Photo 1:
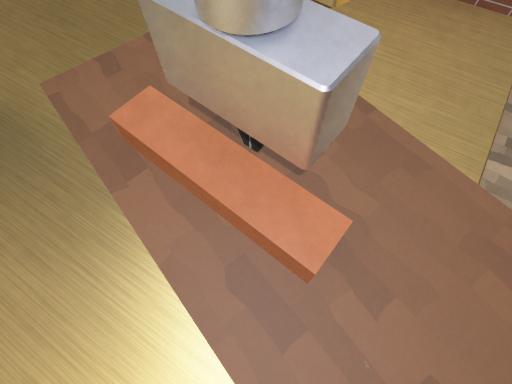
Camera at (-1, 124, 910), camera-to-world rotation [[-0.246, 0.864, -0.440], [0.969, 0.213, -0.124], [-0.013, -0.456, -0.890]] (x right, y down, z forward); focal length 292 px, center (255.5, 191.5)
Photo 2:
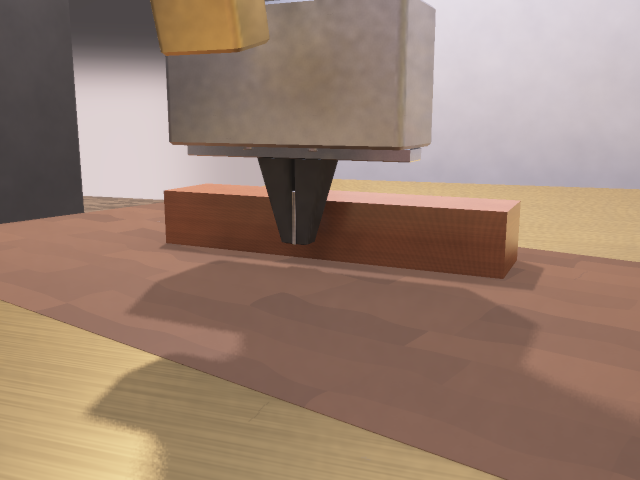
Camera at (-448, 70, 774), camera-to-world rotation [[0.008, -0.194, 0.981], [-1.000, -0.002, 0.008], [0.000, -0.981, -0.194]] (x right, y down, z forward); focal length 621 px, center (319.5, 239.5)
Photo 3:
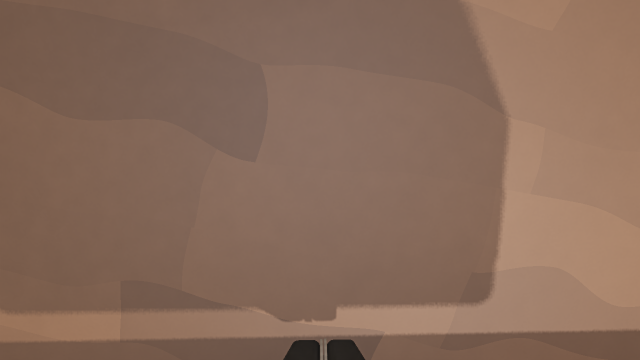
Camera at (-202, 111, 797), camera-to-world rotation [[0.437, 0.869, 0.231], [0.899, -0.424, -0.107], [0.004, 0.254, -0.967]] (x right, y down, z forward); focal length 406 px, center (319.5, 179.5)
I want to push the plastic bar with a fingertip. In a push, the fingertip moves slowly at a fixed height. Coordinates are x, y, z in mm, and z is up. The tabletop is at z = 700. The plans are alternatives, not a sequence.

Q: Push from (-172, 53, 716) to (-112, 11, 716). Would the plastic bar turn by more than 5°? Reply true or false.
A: true

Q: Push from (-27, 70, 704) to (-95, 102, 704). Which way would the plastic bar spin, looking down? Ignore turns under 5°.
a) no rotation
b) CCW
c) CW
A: b

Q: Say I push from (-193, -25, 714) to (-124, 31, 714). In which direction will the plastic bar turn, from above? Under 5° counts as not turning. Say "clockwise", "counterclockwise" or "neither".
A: counterclockwise
